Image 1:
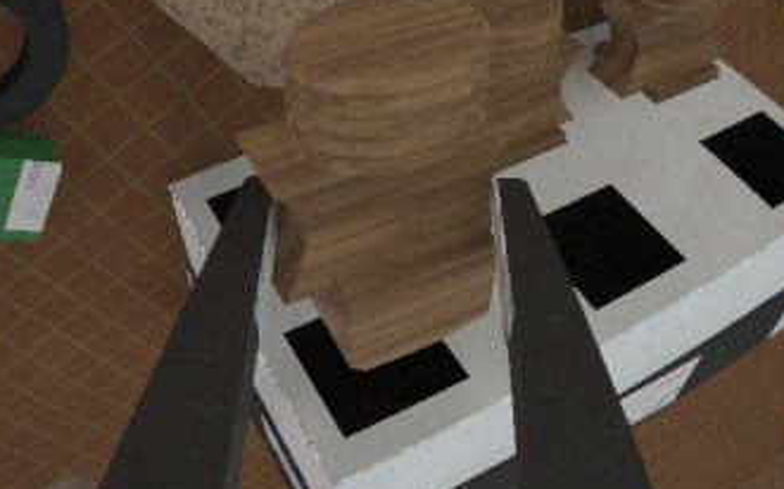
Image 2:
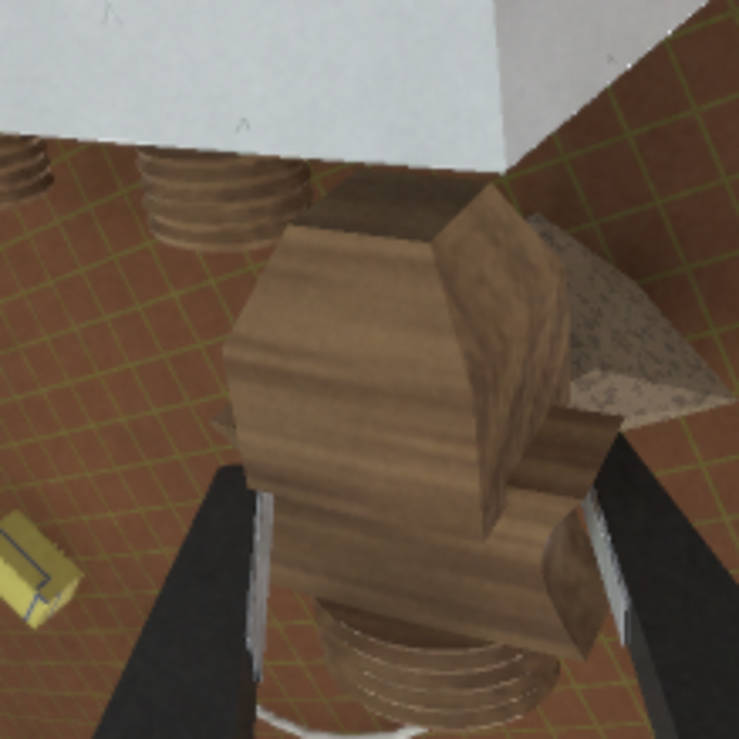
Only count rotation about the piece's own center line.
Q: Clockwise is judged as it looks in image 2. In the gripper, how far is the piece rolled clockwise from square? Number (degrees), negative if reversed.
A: 27.7
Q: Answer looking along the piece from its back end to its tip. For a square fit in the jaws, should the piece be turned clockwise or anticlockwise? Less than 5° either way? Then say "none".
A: Clockwise
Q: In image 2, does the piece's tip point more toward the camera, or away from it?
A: Toward
